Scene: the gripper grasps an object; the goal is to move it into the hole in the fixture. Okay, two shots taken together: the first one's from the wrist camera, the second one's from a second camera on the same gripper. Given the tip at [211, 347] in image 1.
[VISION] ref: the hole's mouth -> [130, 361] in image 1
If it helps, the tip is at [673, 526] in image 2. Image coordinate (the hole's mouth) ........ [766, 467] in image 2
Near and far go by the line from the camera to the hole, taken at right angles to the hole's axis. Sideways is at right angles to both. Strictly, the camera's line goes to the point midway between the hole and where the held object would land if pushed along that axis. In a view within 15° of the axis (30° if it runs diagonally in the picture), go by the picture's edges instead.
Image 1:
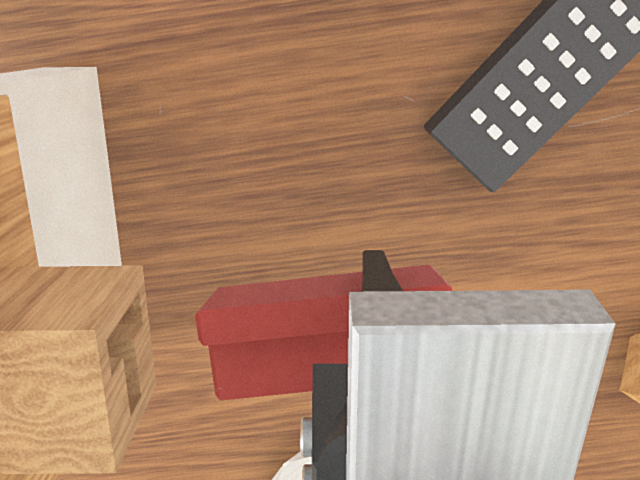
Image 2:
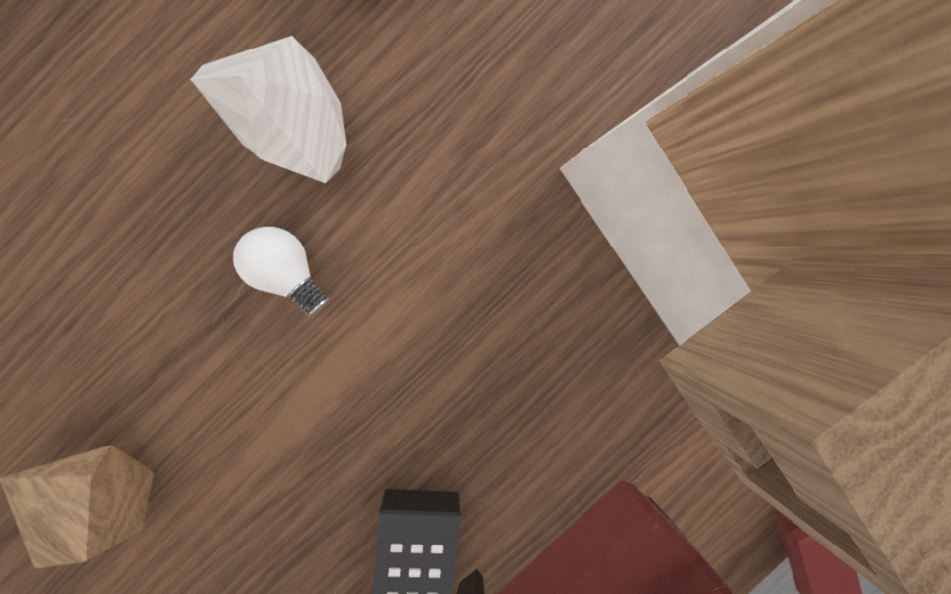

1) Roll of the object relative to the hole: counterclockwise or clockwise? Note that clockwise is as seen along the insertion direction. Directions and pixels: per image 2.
clockwise
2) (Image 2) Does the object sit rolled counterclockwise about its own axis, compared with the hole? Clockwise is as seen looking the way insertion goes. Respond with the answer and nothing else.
no
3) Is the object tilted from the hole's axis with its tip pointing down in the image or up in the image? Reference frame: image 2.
up
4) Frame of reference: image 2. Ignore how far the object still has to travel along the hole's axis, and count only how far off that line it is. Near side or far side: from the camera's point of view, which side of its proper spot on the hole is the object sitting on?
Far side
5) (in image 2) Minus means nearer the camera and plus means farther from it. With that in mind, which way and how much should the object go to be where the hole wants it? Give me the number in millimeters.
-3.7 mm
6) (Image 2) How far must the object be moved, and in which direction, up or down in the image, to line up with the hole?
1.3 mm down
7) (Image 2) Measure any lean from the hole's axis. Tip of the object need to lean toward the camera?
No
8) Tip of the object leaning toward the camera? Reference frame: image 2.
Yes
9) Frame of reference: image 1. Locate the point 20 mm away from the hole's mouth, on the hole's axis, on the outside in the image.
[214, 360]
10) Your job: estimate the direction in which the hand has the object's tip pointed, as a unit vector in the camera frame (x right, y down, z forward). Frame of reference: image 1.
[-0.99, 0.11, 0.04]
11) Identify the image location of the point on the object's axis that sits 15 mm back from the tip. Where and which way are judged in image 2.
[613, 581]
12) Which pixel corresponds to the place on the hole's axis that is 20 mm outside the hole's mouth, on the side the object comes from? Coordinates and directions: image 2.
[674, 537]
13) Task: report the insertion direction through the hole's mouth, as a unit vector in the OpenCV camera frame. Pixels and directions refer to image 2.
[0.80, -0.60, 0.00]
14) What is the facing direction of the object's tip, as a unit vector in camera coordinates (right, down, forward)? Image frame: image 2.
[0.73, -0.68, -0.02]
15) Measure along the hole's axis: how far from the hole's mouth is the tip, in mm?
18.8 mm
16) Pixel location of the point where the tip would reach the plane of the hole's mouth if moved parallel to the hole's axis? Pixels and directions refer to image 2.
[755, 464]
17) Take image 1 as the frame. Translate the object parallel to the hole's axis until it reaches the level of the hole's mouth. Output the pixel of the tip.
[133, 347]
